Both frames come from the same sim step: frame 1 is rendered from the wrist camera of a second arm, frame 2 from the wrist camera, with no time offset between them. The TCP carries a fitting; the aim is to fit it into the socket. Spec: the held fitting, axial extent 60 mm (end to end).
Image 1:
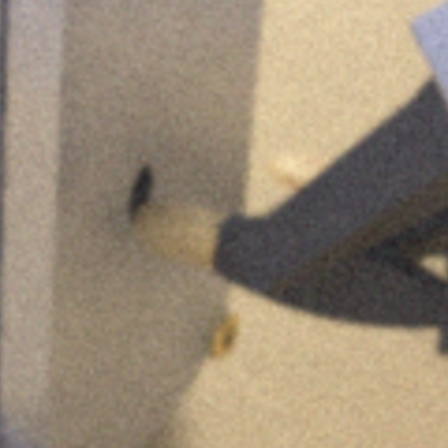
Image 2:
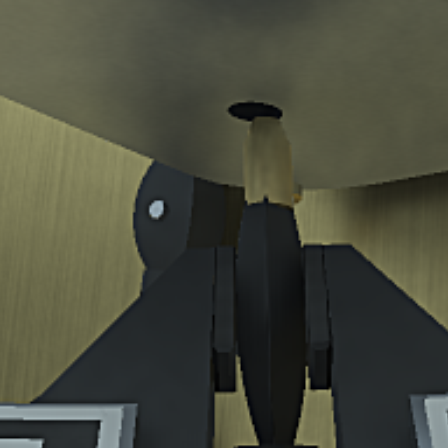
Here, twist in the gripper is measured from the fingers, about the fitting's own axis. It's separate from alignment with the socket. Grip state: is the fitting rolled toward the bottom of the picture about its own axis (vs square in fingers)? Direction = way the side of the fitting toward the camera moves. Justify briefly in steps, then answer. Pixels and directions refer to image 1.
Across its leading end, its midline runs from (138,236) to (140,205)
Square in the fingers, that would run from (134,237) to (144,204)
So it's rolled about 30° toward the bottom of the picture
=> yes

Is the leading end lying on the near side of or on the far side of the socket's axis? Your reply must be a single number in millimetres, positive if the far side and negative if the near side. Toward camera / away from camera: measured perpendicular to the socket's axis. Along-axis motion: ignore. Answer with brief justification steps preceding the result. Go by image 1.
Image 1: leading end at (139,221), socket at (140,195)
Image 2: leading end at (266,121), socket at (255,112)
Let g be the gap along the axis, d the offset away from image 1's camera, and s the offset downward in image 1
s ≈ 2.4 mm
In image 1 it looks 0.6 mm out along the axis: 0.92 g + 0.39 d = 0.6
In image 2 it looks 1.1 mm across the axis (right is positive): 1.0 d = 1.1
Solving: g = 0.2 mm, d = 1.1 mm
=> 1.1
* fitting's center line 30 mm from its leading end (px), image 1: (436,303)
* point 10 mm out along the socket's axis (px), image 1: (236,221)
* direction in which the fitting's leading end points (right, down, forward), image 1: [-0.83, -0.29, 0.47]
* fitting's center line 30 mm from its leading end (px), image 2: (276,430)
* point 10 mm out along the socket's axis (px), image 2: (258,213)
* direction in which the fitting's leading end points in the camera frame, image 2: [-0.03, -0.92, 0.40]
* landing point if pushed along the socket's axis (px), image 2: (266,119)
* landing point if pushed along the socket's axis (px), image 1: (138,220)

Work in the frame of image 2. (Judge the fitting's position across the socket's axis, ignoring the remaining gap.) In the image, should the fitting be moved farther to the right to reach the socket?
No

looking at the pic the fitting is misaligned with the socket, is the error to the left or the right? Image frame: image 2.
to the right
